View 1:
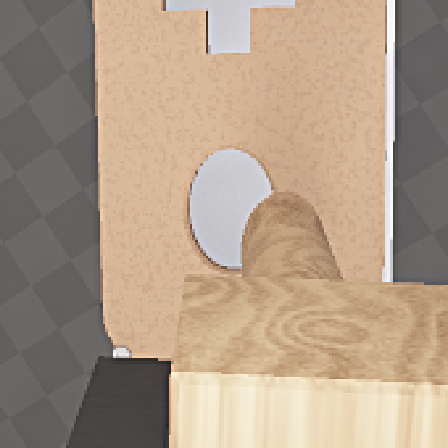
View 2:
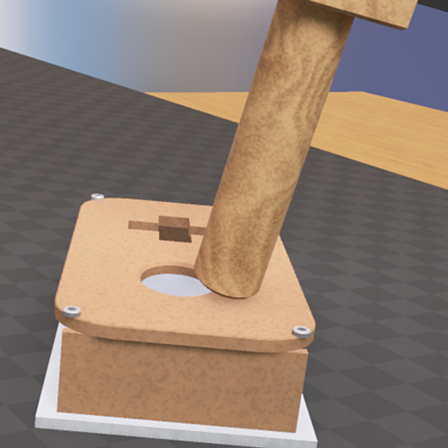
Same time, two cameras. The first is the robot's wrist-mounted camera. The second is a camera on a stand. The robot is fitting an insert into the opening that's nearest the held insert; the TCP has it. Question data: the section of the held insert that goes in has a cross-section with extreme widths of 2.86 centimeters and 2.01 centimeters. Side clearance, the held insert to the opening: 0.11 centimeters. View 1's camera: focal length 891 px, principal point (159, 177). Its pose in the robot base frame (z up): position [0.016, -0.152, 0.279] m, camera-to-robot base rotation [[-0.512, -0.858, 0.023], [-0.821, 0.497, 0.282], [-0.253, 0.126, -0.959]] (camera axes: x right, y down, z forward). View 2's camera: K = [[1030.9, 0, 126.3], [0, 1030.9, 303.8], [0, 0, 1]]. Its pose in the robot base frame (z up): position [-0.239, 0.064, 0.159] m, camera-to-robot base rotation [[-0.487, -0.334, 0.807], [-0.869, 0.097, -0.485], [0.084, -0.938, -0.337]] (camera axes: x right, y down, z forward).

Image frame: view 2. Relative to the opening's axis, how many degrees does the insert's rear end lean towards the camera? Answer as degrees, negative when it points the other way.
+4
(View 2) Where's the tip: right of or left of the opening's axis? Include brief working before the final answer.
Tip at (225, 279), opening at (177, 277)
Gap along the axis ≈ 3.4 mm
Pushed straight in, it lands at (224, 290)
Its miss has a component of 48.0 px right
Scale that way ≈ 3.4 px/mm
Offset = 48.0 / 3.4 = 14.1 mm
Final answer: Right
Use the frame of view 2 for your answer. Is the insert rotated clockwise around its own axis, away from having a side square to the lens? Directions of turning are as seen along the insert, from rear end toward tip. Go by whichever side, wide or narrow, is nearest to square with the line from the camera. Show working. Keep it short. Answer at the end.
Across its tip, its midline runs from (196, 271) to (254, 287)
Square to the camera, that would run from (197, 270) to (254, 289)
So it's rolled about 7° counterclockwise
Final answer: No
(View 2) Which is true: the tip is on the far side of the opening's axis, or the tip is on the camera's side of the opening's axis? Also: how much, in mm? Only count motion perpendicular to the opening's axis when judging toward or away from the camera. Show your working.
View 2: tip at (225, 279), opening at (177, 277)
View 1: tip at (282, 247), opening at (229, 210)
Let g be the gap along the axis, d the offset away from view 2's camera, and s the offset to the right in view 2
s ≈ 14.1 mm
In view 2 it looks 1.0 mm out along the axis: 0.95 g + 0.31 d - 0.01 s = 1.0
In view 1 it looks -3.4 mm out along the axis: 0.24 g - 0.71 d - 0.66 s = -3.4
Solving: g = 3.5 mm, d = -7.1 mm
Final answer: Camera's side, 7.1 mm
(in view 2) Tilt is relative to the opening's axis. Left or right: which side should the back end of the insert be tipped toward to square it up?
Left
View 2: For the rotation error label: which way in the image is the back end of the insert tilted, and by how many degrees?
Right, 10°
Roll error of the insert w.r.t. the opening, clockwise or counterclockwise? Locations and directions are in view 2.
Clockwise
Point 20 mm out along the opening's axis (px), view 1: (214, 225)
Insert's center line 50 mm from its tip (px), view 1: (298, 324)
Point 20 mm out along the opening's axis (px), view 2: (184, 213)
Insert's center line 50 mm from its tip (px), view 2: (280, 116)
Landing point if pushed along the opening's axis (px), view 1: (284, 245)
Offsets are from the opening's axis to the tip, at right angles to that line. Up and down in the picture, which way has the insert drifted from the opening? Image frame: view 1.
Down
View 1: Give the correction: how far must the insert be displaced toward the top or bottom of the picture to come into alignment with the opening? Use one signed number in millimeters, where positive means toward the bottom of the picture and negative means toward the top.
-7.9 mm
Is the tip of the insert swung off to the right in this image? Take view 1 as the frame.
No.
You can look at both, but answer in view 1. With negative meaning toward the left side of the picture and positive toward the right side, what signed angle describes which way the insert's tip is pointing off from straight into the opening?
-10°
